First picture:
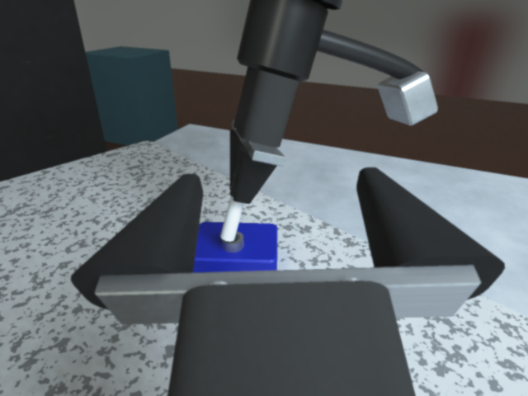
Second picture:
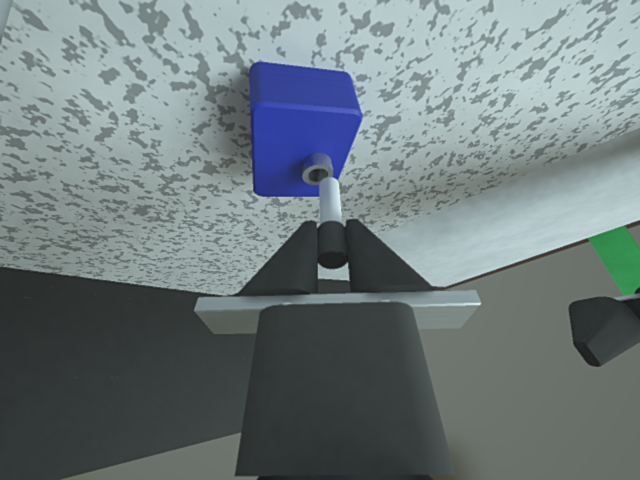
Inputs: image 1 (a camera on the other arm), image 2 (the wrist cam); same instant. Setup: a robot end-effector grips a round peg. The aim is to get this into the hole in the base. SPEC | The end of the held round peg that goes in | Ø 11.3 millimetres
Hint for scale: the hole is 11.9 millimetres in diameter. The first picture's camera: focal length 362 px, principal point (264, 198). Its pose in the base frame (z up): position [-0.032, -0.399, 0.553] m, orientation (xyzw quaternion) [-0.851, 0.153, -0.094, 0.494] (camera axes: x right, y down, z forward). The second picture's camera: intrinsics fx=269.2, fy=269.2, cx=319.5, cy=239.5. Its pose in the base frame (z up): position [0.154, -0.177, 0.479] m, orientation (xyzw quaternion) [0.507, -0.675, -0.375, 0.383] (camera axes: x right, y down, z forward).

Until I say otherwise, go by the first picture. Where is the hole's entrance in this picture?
(232, 237)
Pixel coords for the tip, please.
(227, 238)
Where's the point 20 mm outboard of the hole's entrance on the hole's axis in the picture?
(231, 216)
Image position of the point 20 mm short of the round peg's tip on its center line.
(233, 215)
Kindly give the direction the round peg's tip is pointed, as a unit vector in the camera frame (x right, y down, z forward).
[-0.26, 0.91, 0.32]
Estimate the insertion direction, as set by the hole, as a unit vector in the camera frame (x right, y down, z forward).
[-0.01, 0.87, 0.49]
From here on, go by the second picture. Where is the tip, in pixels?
(329, 184)
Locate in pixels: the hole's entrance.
(317, 175)
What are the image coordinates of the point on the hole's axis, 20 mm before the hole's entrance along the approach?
(322, 204)
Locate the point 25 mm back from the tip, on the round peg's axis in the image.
(330, 213)
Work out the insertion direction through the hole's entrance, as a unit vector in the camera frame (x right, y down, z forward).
[-0.14, -0.89, 0.43]
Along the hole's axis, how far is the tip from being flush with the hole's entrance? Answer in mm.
4 mm
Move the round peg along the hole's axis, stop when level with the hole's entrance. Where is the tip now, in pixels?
(328, 179)
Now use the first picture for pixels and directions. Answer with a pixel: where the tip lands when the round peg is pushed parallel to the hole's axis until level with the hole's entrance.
(227, 242)
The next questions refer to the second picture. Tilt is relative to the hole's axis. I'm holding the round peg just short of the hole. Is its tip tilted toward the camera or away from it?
Away from the camera.
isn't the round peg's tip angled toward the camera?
no
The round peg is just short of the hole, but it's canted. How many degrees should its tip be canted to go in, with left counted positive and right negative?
+5°
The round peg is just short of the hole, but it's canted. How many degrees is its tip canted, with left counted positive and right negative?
-5°
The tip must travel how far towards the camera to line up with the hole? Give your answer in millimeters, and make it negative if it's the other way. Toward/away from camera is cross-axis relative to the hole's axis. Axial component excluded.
5
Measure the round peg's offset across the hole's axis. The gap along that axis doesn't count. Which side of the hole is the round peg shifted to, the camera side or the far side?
The far side, 5 mm.
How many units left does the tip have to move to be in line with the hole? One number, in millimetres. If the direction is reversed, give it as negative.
5
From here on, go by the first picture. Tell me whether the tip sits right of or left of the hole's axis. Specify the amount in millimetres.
4 mm left
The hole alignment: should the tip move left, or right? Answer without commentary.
Right
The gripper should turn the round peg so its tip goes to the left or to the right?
So the tip goes to the right.
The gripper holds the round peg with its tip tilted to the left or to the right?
The tip is tilted to the left.
